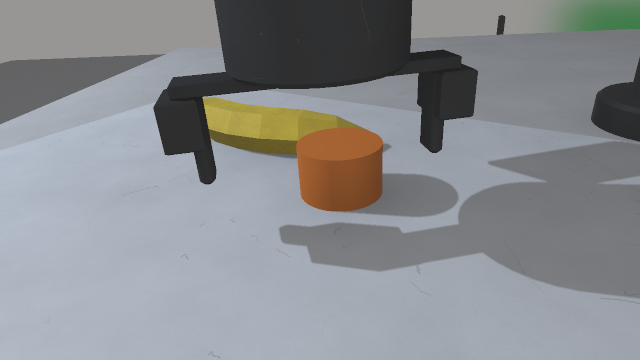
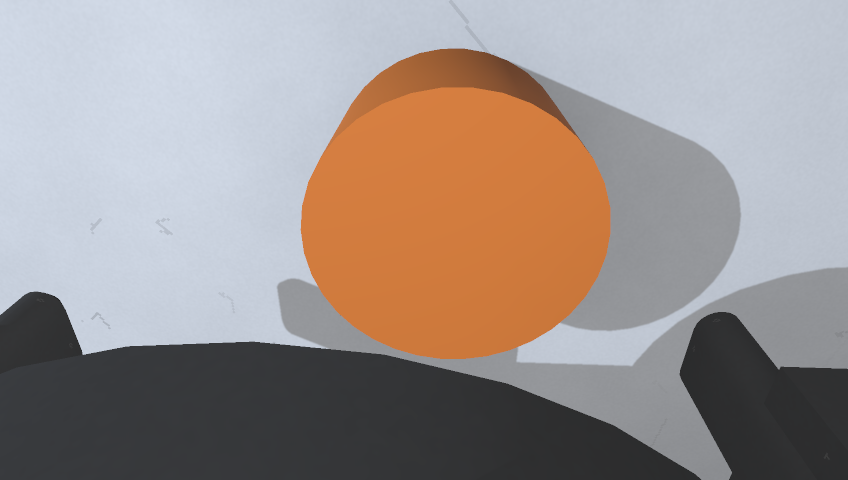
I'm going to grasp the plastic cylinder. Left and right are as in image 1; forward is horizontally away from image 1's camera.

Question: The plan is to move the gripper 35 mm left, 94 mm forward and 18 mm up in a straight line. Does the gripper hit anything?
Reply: No.
